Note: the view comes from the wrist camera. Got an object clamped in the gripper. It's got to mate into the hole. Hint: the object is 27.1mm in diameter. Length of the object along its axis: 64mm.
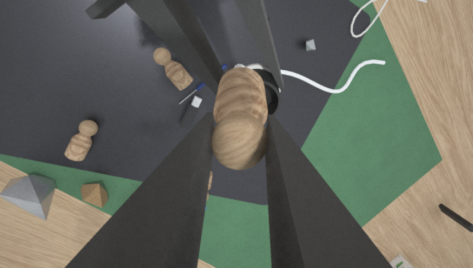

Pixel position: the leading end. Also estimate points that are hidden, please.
(241,88)

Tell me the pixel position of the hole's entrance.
(256,102)

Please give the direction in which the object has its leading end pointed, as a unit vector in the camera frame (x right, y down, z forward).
[0.01, -0.58, 0.81]

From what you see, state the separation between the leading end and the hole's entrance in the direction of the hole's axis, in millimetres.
4.9 mm

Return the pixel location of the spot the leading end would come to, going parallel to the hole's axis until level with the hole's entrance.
(241,85)

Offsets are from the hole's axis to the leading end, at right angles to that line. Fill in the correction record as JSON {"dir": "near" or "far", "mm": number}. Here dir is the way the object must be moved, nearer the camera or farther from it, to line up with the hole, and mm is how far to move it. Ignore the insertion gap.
{"dir": "far", "mm": 11.8}

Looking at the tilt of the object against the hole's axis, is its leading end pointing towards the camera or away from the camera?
away

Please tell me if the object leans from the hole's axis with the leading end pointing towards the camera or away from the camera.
away

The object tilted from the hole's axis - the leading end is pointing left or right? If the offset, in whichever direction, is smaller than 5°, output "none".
none
